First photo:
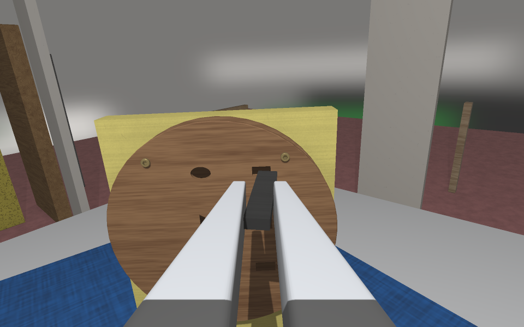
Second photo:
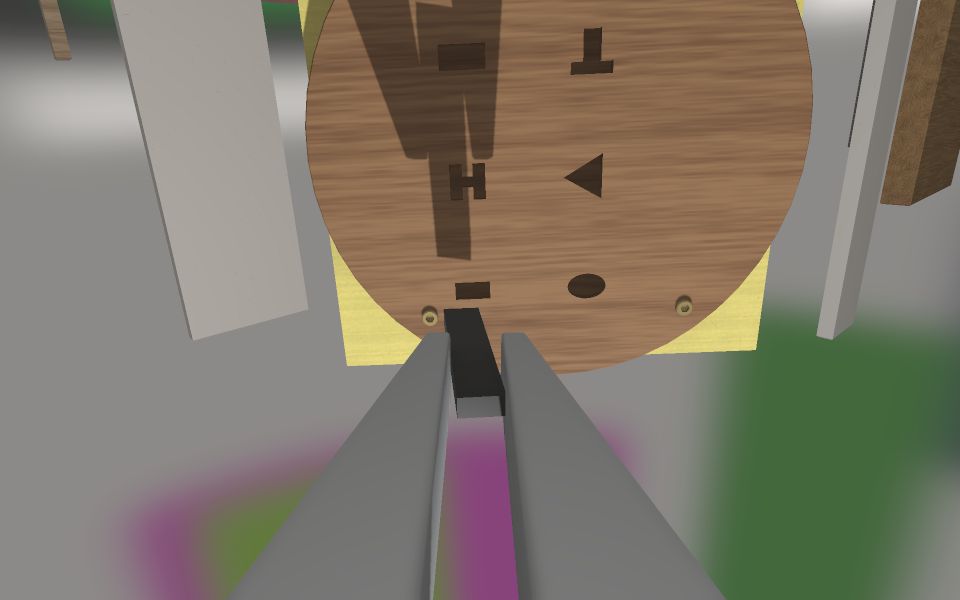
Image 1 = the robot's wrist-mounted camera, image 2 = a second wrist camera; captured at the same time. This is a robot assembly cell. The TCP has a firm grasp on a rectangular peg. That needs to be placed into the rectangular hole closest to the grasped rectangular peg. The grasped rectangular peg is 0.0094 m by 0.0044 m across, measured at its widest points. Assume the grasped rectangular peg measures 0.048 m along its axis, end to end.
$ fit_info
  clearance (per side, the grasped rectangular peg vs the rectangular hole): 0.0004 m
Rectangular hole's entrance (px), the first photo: (261,171)
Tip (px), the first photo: (267,175)
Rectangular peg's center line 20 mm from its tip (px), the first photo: (263,191)
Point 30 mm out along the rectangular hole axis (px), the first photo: (261,194)
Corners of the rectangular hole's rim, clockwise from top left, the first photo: (251,166), (270,166), (270,175), (252,175)
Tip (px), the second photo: (461,315)
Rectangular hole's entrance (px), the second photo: (472,290)
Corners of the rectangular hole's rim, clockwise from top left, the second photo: (455,283), (489,281), (490,298), (456,299)
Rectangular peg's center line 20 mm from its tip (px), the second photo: (468,346)
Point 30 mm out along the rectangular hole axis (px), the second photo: (472,329)
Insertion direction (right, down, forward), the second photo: [0.00, -0.33, 0.94]
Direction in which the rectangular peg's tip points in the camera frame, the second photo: [-0.11, -0.34, 0.94]
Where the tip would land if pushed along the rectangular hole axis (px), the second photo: (462,299)
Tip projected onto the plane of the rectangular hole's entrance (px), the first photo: (267,166)
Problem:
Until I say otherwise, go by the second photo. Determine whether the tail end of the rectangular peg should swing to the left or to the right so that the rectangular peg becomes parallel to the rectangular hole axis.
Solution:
Left
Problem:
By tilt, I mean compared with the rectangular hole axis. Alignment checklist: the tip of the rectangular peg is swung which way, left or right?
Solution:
left
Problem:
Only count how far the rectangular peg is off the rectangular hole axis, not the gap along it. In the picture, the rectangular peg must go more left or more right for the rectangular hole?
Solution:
More right
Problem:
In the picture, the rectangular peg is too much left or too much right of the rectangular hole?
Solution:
Too much left
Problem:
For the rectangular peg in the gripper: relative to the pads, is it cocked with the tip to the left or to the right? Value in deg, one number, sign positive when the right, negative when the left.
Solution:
-6.1
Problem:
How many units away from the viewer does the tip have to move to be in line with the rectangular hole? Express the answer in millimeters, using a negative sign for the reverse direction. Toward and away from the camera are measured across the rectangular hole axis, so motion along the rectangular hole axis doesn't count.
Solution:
-3
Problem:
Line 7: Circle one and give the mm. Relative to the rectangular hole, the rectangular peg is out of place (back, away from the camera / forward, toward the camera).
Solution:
Back, away from the camera, 3 mm
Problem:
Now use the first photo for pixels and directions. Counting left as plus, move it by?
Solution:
3 mm
